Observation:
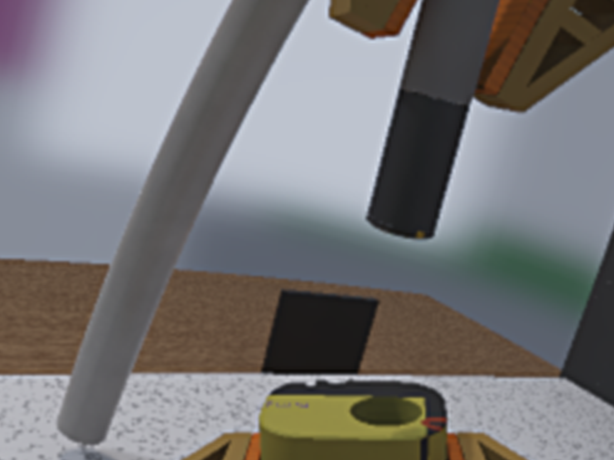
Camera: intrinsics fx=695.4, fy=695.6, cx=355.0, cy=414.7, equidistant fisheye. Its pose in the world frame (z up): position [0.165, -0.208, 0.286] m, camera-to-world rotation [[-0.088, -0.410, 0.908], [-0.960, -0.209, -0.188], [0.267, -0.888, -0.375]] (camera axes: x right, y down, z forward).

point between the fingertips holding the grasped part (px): (425, 63)

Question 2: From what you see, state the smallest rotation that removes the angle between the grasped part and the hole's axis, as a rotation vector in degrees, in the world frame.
[-13, 6, -2]

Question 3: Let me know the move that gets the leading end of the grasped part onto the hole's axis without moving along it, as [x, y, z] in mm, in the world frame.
[-0.6, 1.6, -0.5]
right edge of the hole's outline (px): (422, 411)

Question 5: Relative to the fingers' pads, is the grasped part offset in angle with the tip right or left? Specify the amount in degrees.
right, 15°
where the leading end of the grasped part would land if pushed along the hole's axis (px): (395, 408)

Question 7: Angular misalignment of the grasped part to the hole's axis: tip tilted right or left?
left

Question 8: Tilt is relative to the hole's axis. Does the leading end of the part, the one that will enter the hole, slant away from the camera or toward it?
away

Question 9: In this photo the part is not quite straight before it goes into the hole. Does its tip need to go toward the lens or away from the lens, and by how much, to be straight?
Toward the lens, 4°
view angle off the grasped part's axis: 77°
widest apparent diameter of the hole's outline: 73 px
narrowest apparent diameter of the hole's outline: 30 px
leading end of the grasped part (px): (399, 229)
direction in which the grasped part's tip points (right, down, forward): [-0.23, 0.84, 0.49]
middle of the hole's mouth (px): (386, 410)

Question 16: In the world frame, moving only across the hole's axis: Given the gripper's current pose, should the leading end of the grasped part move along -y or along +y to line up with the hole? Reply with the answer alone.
+y
